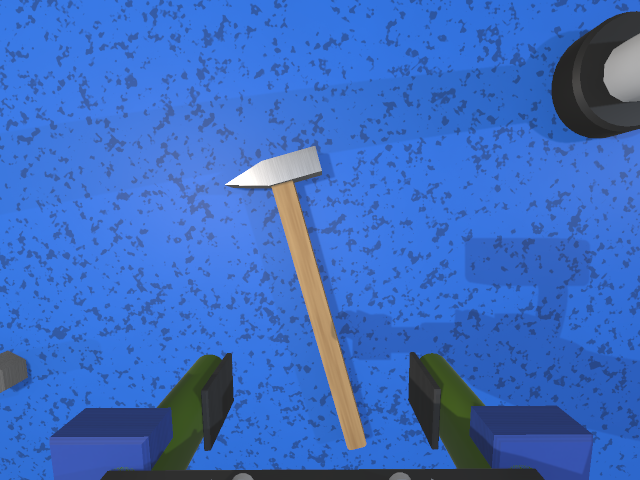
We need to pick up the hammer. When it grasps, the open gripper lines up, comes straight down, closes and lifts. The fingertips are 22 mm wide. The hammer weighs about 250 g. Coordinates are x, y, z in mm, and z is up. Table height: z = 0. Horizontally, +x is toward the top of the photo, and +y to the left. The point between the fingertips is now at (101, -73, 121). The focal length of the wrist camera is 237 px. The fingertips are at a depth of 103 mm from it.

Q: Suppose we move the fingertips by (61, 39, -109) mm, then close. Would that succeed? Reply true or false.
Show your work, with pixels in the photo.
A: Open fingertips: (231, 226) and (319, 226)
Their height above the table: 11 mm
Way in: clear.
The fingers overlap it by 4 mm from their tips.
Width at the pads: 18 mm
Once gripped, the pads press on it head-on.
Weight: about 250 g
Center of mass: (289, 198), 24 mm horizontally from the middle of where it's gripped
The pads can hold that.
Answer: true

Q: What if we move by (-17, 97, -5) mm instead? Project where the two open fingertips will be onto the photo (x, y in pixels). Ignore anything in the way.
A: (27, 404) and (192, 403)

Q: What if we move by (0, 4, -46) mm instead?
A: (254, 327) and (375, 326)
